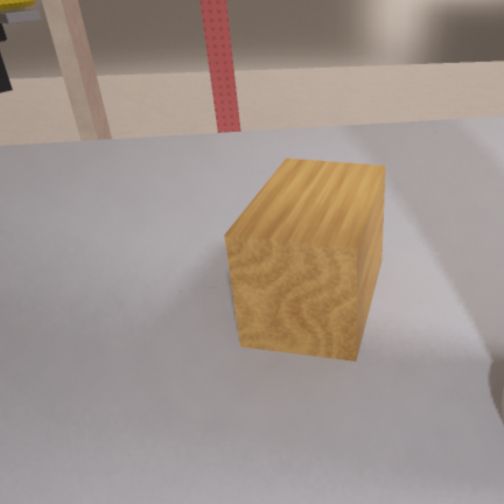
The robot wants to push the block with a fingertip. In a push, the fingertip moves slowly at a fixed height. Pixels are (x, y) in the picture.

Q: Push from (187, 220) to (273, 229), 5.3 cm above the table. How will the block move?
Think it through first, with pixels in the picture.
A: In the picture, it goes mostly right.
The center of mass is at (317, 250). Projected to the push's height, it's at (316, 207).
The push's line passes below the center of mass.
Pushing right, below the center of mass, turns it counterclockwise.
Answer: It slides, and turns counterclockwise by about 15° (seen from above).
